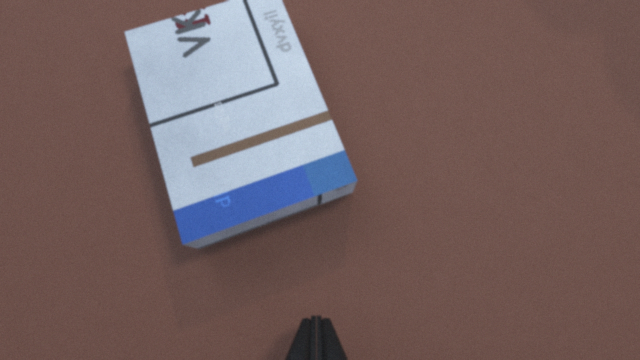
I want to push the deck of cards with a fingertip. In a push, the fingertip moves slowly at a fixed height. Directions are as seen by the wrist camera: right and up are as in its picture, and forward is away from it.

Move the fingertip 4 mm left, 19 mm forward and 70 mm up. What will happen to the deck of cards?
It slides, and turns counterclockwise by about 25° (seen from above).

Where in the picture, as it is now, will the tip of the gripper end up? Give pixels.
(304, 123)

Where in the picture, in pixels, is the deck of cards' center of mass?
(239, 112)
